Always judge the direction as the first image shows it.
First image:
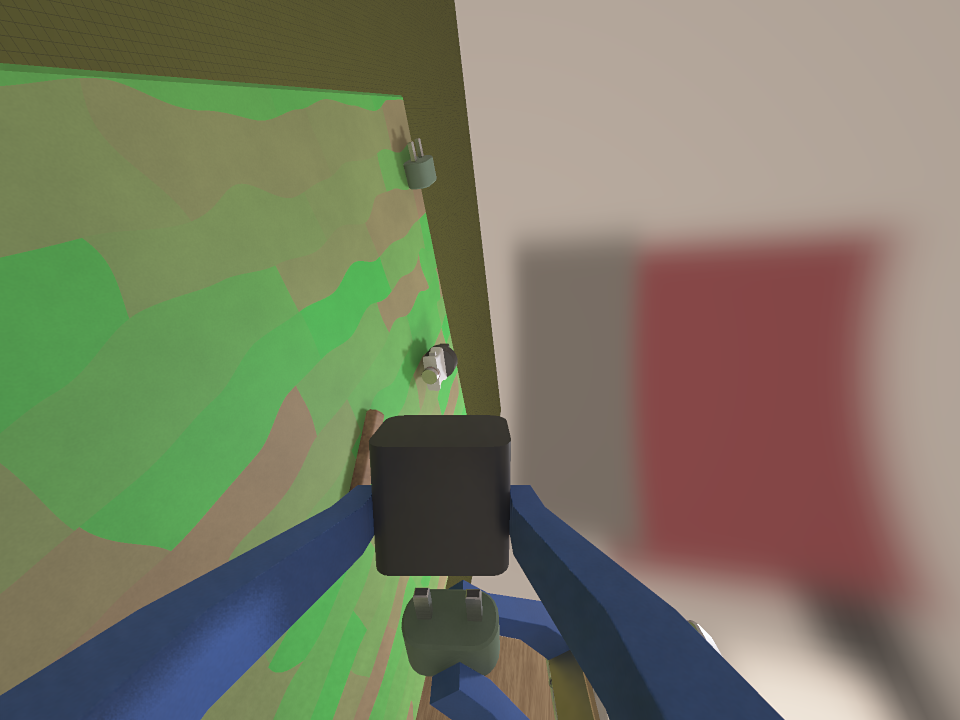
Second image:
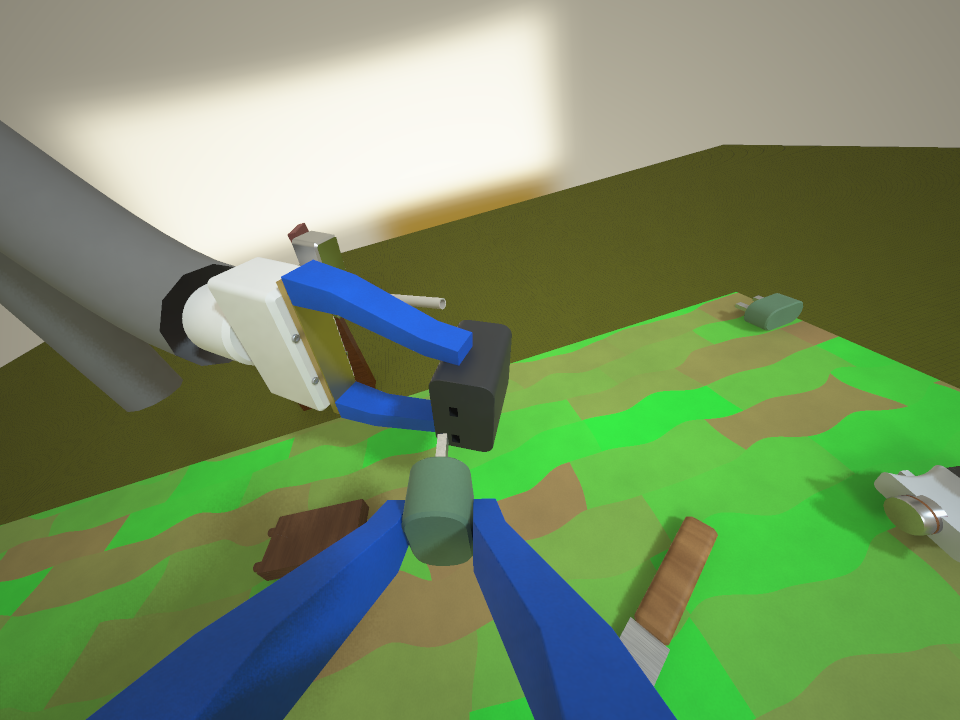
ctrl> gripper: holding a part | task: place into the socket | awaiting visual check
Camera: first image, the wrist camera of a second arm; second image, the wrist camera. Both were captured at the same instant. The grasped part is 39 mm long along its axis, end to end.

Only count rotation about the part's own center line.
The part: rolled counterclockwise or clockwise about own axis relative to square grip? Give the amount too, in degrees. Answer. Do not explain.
4° clockwise
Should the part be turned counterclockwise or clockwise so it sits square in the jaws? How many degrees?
4° counterclockwise
